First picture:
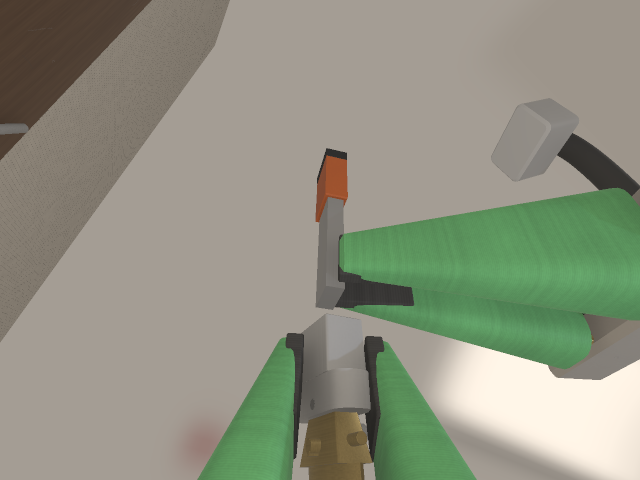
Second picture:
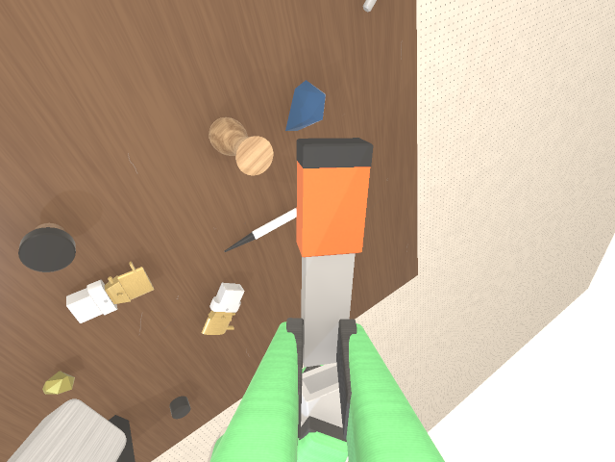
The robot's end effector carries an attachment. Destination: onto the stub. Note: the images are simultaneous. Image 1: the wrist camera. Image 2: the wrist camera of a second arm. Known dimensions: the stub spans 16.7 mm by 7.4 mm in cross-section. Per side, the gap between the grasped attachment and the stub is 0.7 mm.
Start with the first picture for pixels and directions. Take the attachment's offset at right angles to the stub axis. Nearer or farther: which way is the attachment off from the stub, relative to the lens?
Farther

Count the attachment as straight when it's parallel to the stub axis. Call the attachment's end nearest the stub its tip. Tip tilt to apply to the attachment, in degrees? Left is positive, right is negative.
-3°

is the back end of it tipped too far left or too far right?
right

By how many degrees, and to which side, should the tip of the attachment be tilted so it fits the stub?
3° to the right

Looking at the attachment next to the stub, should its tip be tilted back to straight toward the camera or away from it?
Its tip should be tilted back away from the camera.

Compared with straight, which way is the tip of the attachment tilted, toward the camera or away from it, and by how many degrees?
Toward the camera, 6°

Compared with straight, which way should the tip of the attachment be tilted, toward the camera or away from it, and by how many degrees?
Away from the camera, 6°

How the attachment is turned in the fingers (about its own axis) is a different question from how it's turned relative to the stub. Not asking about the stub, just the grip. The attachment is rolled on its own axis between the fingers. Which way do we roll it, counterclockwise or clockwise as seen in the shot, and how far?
Counterclockwise, 25°

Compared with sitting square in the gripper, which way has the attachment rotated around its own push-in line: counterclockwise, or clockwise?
It has rotated clockwise, by 25 degrees.

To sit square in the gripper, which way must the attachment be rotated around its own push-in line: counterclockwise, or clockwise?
It must be rotated counterclockwise, by 25 degrees.

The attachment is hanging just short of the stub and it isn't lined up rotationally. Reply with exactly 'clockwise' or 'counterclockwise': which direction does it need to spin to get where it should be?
counterclockwise

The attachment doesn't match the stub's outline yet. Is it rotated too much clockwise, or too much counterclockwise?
It's rotated too much clockwise.

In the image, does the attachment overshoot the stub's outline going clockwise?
Yes.
